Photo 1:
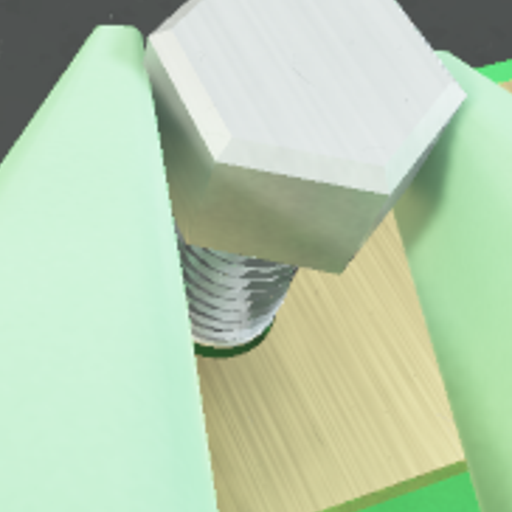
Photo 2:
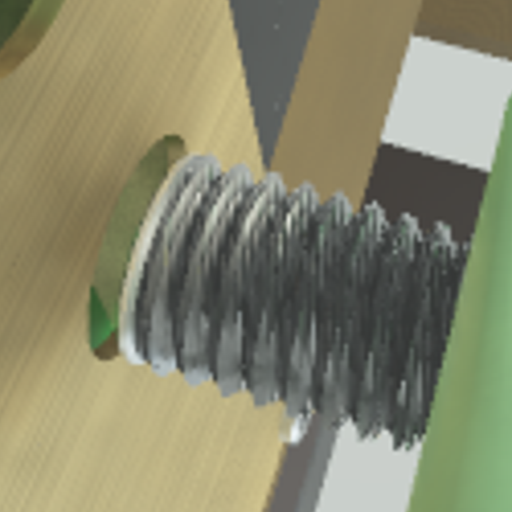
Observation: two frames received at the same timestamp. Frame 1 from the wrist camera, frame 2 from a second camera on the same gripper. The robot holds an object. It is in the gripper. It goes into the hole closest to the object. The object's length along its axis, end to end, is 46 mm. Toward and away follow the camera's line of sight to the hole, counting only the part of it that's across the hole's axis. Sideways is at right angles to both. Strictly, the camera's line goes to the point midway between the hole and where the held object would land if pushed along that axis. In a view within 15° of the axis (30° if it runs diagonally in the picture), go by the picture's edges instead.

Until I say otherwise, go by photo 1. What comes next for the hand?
It's lined up and straight, so slide it straight in.
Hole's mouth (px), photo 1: (209,294)
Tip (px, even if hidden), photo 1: (212,290)
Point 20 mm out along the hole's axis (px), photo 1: (244,211)
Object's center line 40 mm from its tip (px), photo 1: (294,92)
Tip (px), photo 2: (161,254)
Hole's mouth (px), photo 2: (141,246)
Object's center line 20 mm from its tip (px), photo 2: (423,335)
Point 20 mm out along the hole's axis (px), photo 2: (401,326)
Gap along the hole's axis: 2 mm
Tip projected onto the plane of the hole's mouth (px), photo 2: (140,248)
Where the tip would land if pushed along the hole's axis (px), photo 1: (209,296)
